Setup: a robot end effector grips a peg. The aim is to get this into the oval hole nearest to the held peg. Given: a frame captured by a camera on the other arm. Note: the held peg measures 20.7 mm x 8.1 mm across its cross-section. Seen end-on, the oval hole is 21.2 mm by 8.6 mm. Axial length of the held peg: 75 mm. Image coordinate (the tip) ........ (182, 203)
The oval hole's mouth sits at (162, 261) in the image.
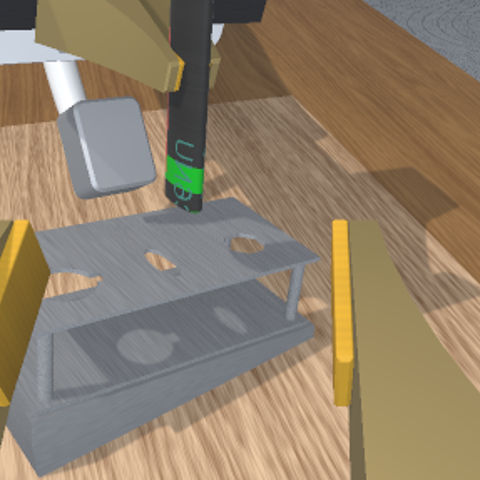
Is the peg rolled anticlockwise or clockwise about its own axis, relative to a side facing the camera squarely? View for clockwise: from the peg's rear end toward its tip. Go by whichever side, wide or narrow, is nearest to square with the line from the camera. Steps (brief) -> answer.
Across its tip, its midline runs from (175, 205) to (189, 202)
Square to the camera, that would run from (174, 203) to (191, 203)
So it's rolled about 33° anticlockwise
=> anticlockwise
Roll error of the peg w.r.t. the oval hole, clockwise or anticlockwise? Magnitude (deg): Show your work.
Across its tip, its midline runs from (175, 205) to (189, 202)
Matched to the oval hole, that would run from (175, 205) to (189, 202)
So it's rolled about 0°
=> 0 deg
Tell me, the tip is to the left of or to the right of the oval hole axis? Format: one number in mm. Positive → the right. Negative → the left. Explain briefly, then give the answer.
Tip at (182, 203), oval hole at (162, 261)
Gap along the axis ≈ 25.1 mm
Pushed straight in, it lands at (177, 266)
Its miss has a component of 15.0 px to the right
Scale that way ≈ 2.82 px/mm
Offset = 15.0 / 2.82 = 5.3 mm
=> 5.3
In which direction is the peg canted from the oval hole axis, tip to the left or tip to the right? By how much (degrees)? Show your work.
Tip at (182, 203)
50 mm back along its center line: (189, 58)
If it were straight, that would be at (196, 60)
The difference has a component of 7.1 px to the left
At about 3.23 px/mm, that's 7.1 / 3.23 = 2.2 mm
Its rear end leans asin(2.2 / 50) = 3° that way, so its tip points to the right
=> right, 3 deg
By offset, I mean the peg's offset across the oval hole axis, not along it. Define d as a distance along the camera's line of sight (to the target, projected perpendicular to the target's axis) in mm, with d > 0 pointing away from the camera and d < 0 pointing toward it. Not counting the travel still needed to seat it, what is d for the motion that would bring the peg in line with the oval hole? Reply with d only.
2.6
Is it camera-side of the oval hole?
Yes.
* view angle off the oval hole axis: 61 deg
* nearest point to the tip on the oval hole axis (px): (167, 199)
